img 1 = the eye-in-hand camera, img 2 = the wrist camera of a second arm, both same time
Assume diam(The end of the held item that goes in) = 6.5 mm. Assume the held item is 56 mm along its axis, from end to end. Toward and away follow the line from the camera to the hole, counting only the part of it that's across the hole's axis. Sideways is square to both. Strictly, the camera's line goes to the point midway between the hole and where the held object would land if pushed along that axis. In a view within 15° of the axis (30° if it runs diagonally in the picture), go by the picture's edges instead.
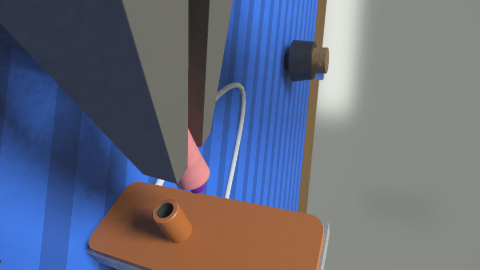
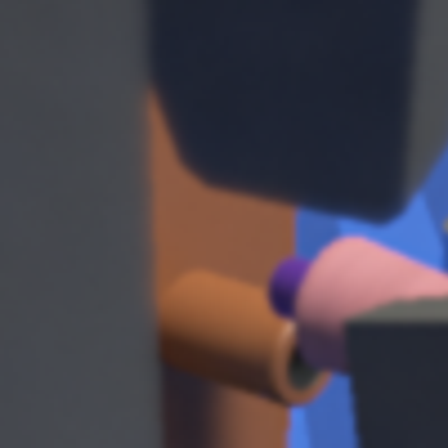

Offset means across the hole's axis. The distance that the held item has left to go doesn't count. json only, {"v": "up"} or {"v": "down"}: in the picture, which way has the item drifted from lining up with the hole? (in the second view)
{"v": "up"}
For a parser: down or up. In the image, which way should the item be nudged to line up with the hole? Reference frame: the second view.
down
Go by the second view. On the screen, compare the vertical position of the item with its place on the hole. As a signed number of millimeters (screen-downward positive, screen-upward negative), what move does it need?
+6.5 mm
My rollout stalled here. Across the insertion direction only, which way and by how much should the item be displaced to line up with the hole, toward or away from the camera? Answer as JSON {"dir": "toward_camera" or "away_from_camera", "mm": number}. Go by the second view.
{"dir": "away_from_camera", "mm": 14.6}
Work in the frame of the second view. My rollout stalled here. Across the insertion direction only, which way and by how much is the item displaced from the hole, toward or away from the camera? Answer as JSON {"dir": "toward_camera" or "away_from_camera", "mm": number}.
{"dir": "toward_camera", "mm": 14.6}
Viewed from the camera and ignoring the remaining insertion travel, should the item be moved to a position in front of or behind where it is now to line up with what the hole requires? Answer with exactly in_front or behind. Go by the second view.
behind
